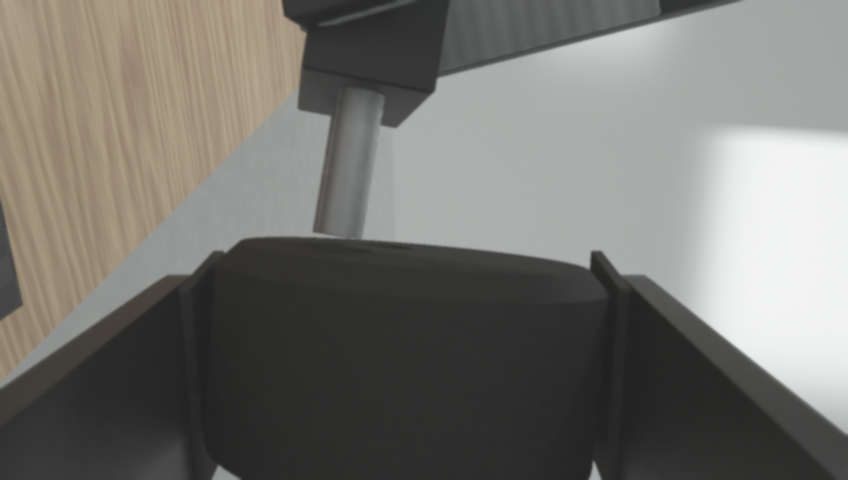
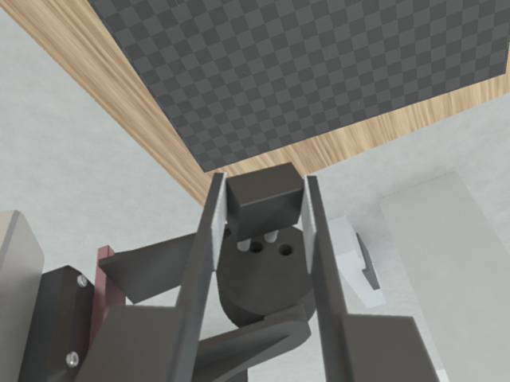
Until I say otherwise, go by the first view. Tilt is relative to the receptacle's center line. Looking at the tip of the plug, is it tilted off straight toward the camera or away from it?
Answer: Toward
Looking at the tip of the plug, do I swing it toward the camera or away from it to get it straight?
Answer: Away
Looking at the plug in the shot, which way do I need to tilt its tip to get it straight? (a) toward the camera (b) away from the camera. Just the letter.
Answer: b
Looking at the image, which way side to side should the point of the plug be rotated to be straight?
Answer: Right
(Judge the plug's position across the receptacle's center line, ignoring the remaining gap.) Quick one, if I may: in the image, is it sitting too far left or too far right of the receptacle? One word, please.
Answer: left
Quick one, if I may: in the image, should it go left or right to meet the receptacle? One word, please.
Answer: right
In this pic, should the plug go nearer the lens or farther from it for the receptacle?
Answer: Farther
